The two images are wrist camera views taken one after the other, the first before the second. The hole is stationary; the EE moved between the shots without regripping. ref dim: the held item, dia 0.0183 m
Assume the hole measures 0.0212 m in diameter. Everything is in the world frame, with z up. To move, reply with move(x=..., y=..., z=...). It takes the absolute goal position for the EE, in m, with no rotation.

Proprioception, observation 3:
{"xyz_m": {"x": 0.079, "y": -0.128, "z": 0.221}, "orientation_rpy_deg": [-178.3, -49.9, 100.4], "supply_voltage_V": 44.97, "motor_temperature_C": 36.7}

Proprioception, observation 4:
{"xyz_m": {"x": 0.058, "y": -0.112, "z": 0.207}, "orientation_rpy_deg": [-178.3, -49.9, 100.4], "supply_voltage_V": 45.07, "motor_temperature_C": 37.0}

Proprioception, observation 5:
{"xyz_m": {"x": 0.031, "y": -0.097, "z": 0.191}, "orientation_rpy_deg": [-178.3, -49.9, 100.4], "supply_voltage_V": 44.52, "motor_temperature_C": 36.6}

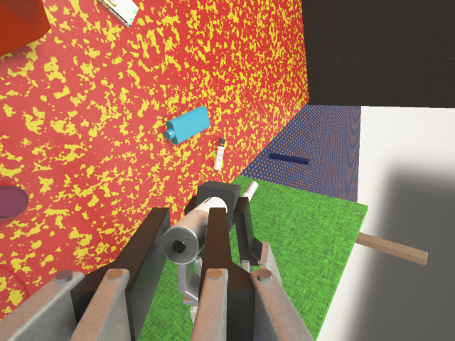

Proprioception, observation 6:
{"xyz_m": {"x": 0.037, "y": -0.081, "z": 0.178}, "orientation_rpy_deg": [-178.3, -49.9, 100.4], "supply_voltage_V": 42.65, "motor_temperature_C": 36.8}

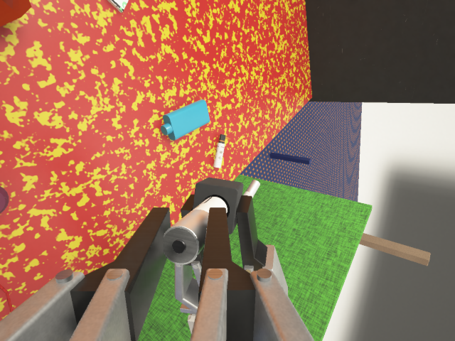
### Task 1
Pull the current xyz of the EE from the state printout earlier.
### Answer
{"x": 0.037, "y": -0.081, "z": 0.178}
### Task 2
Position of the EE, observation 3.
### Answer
{"x": 0.079, "y": -0.128, "z": 0.221}
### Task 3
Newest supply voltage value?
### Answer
42.65 V
